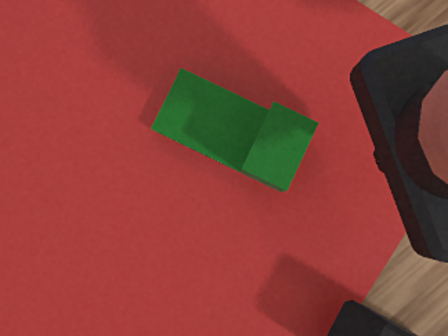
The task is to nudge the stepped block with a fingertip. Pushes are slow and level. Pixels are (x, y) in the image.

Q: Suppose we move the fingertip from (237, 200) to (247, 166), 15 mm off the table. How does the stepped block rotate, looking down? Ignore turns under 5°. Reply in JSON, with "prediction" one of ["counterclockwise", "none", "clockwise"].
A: {"prediction": "none"}
